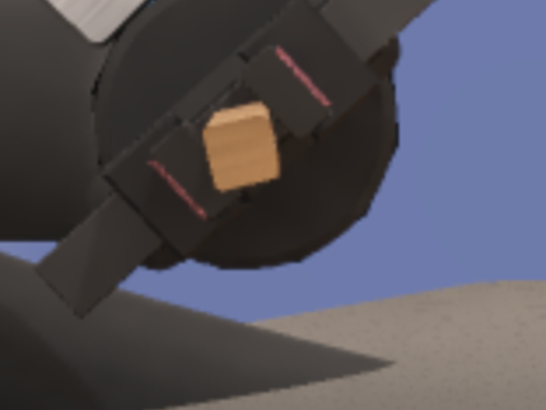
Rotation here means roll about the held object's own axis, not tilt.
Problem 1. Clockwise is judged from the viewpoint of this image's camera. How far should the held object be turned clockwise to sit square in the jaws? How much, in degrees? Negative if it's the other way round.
-28.8
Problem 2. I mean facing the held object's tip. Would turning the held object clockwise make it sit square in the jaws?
no
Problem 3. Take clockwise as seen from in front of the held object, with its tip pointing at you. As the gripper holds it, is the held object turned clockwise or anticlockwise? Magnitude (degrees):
clockwise, 28.8°
